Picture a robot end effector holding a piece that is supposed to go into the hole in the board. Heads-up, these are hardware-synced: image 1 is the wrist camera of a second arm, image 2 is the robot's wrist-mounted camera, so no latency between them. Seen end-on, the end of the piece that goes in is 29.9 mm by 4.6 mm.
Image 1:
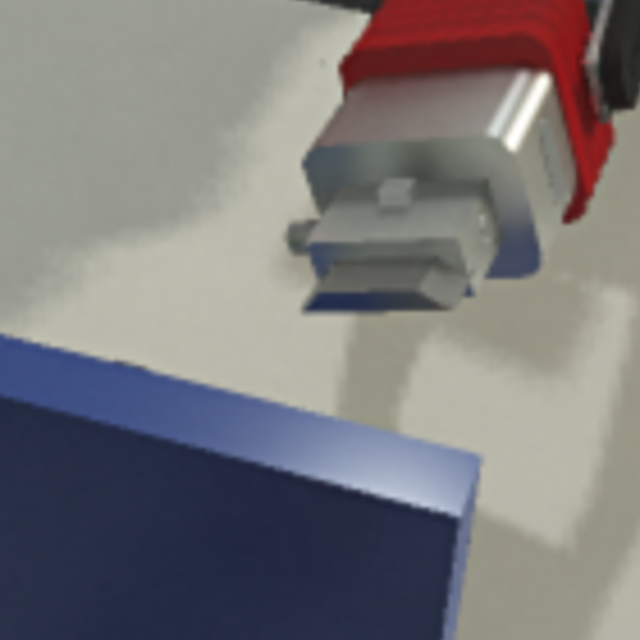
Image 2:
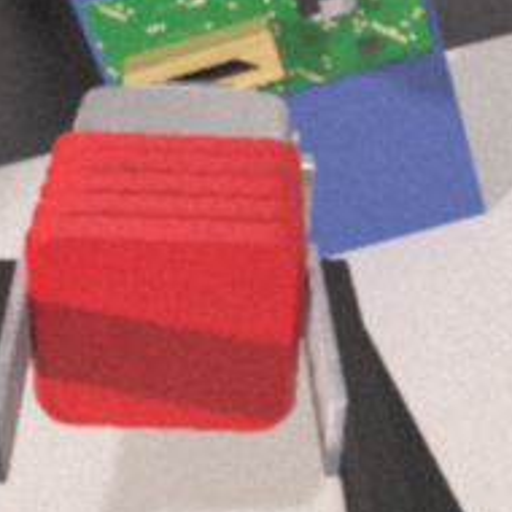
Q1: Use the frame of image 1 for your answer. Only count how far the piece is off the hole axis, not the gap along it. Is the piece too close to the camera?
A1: Yes.

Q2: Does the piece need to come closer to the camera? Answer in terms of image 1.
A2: No.

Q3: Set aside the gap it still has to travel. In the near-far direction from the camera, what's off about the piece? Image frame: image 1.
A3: It's too near the camera.

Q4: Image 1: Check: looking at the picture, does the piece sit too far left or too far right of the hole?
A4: Too far left

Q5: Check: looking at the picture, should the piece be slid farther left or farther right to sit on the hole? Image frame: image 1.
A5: Farther right

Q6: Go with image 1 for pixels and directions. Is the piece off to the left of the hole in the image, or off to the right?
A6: It's off to the left.

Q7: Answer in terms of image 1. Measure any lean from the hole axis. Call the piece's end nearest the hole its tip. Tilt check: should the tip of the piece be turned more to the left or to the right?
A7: right

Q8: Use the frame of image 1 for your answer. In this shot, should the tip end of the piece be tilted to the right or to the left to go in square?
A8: It should be tilted to the right.
